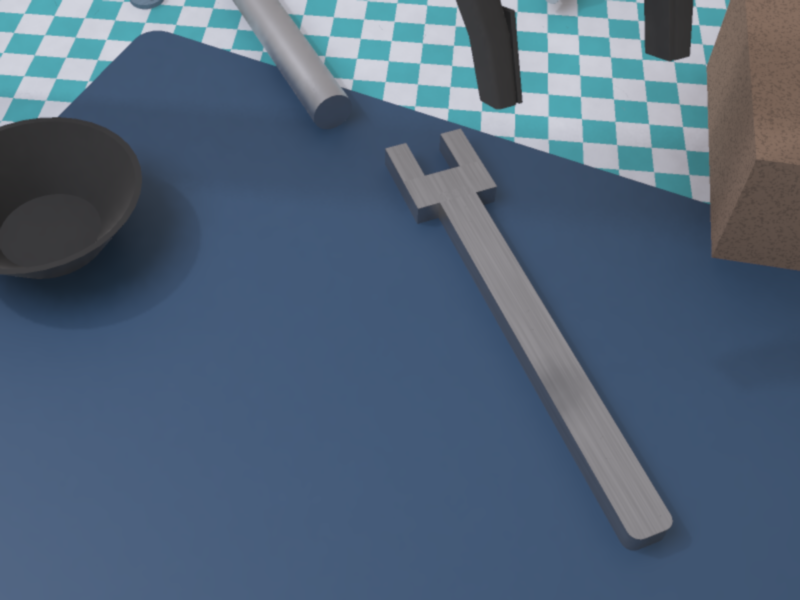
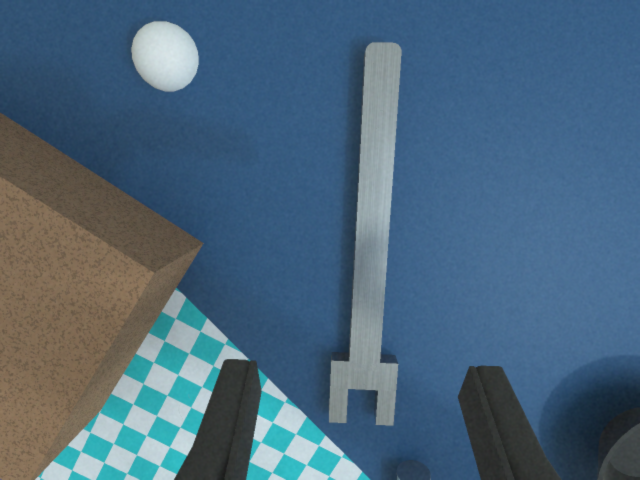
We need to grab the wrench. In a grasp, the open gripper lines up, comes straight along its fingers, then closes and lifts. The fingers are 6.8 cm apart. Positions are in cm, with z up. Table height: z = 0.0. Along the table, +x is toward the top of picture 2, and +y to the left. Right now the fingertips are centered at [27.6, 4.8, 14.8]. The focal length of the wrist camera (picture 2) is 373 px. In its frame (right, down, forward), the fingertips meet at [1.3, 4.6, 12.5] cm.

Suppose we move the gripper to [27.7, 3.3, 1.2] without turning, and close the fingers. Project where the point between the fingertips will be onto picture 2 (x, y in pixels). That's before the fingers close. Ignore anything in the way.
[369, 267]

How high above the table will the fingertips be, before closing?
1.2 cm

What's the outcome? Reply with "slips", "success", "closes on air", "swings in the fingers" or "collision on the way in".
success
